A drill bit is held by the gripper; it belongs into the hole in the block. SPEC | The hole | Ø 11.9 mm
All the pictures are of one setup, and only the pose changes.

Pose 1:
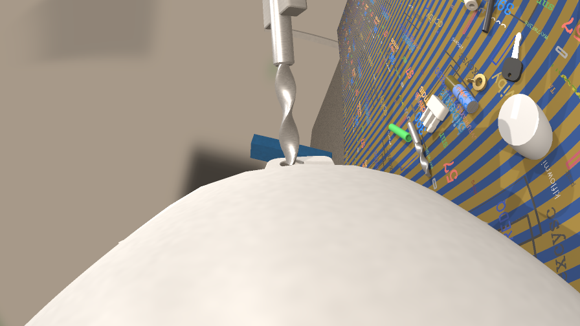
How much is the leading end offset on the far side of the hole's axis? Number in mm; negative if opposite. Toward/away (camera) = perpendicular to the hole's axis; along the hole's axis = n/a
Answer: -0.4
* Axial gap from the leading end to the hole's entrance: 0.7 mm

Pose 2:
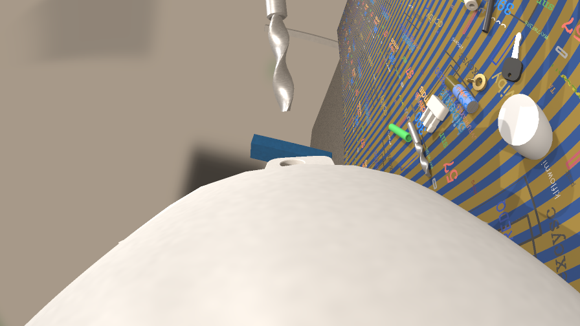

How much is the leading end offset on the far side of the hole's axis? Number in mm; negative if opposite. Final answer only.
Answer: -0.6
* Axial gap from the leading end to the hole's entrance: 25.3 mm

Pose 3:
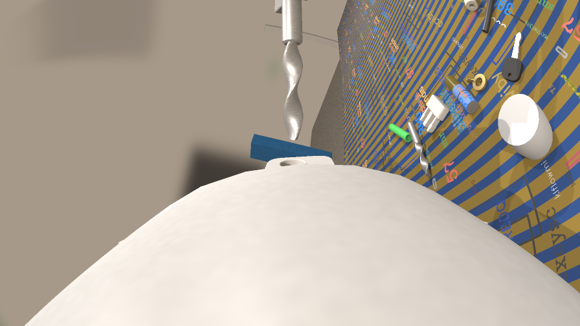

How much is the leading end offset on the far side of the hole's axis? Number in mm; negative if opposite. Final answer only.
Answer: +1.8
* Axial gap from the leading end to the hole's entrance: 11.8 mm

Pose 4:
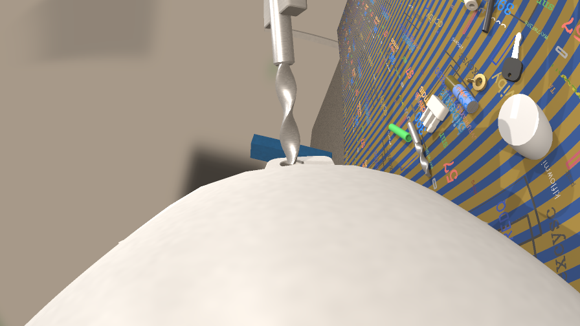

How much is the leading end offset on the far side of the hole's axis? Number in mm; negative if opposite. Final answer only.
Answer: -0.1
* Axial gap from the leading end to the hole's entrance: 0.9 mm

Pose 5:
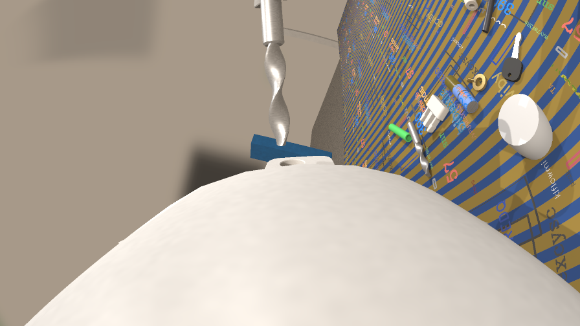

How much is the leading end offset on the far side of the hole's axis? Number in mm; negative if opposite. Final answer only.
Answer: -2.0
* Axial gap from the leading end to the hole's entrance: 10.4 mm
